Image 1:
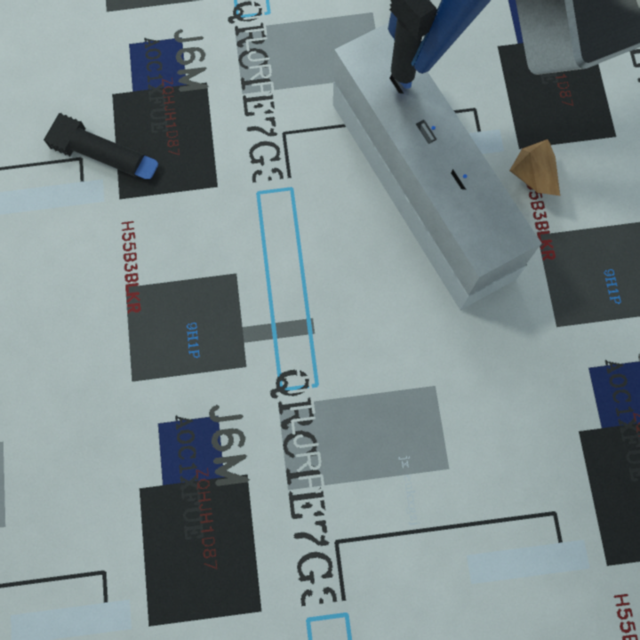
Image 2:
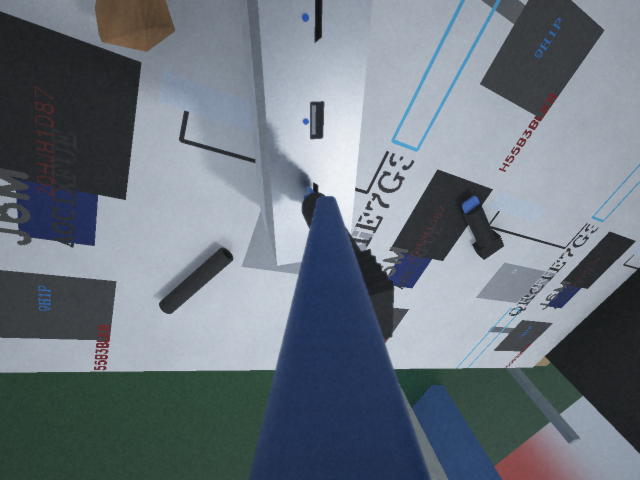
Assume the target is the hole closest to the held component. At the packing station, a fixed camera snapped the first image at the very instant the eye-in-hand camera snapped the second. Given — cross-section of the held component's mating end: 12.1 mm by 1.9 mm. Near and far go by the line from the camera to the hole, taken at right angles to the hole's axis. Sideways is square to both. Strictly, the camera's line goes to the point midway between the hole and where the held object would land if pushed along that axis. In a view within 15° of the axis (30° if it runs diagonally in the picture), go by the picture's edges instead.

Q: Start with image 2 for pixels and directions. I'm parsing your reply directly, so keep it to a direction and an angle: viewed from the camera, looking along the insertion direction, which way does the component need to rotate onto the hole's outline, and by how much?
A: clockwise 8°
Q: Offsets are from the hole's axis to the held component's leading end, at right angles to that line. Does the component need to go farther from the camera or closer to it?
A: Farther from the camera, by 1.7 mm.
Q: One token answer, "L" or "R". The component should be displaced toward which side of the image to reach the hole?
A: R
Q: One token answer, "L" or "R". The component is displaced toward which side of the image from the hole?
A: L
